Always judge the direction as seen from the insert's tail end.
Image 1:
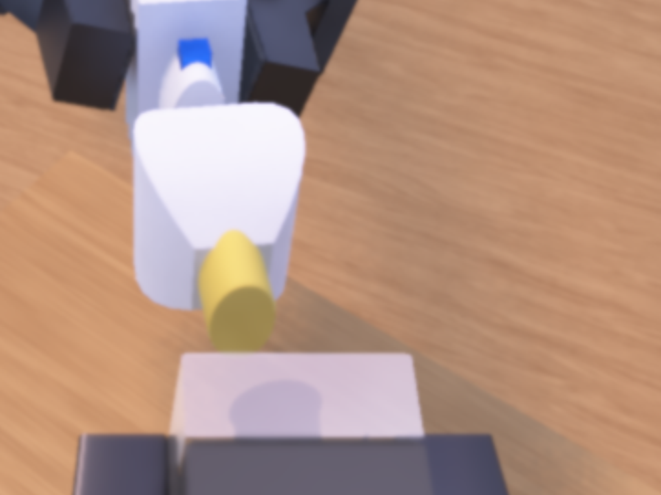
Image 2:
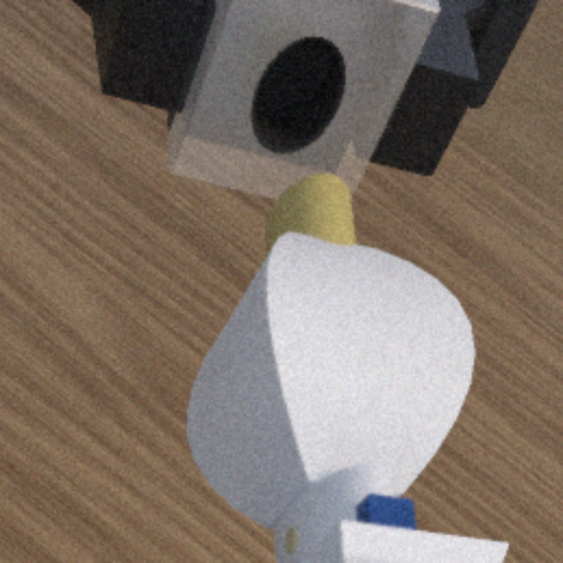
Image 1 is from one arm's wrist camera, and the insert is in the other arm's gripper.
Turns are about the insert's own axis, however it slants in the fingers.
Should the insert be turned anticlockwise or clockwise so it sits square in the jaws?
Anticlockwise

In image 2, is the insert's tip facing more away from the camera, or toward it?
Away
